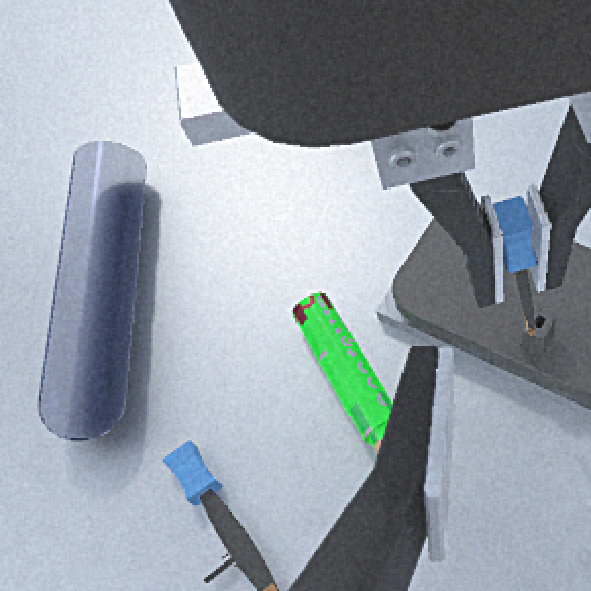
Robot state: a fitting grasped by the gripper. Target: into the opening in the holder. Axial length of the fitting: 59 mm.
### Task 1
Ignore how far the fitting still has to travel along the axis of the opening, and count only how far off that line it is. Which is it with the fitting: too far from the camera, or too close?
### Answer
Too close to the camera, 6.3 mm.

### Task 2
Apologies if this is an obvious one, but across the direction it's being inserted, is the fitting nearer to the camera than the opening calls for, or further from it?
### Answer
nearer

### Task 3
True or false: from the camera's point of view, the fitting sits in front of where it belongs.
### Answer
True

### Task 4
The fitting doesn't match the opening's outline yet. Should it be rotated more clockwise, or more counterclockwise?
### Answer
It should be rotated more clockwise.

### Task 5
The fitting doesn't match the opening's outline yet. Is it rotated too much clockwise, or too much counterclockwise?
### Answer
It's rotated too much counterclockwise.

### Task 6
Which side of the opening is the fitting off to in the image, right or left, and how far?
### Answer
Left, 2.3 mm

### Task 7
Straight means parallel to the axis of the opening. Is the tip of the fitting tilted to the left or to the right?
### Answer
The tip is tilted to the right.

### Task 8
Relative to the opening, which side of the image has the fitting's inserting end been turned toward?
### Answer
Right
